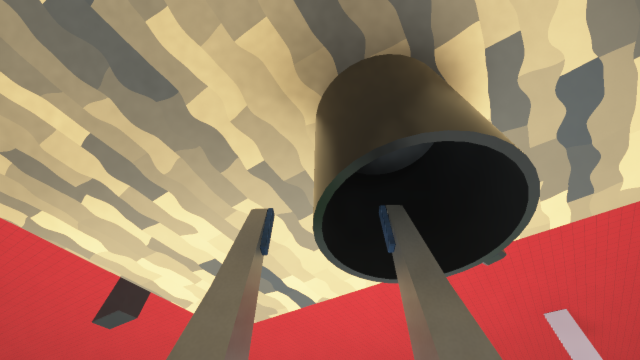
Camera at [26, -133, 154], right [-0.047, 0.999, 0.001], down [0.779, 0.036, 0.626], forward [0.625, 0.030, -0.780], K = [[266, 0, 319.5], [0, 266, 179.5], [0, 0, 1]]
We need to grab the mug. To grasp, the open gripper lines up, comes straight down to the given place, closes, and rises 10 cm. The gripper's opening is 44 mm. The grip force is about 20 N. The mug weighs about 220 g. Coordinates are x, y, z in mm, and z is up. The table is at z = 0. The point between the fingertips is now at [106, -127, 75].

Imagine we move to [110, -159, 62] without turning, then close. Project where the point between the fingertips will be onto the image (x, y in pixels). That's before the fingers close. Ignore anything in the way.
[255, 194]

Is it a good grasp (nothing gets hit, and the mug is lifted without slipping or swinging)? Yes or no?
No

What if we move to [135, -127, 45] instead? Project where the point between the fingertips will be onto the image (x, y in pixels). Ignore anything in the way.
[321, 209]

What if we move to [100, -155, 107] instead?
[239, 268]

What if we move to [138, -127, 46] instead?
[321, 213]
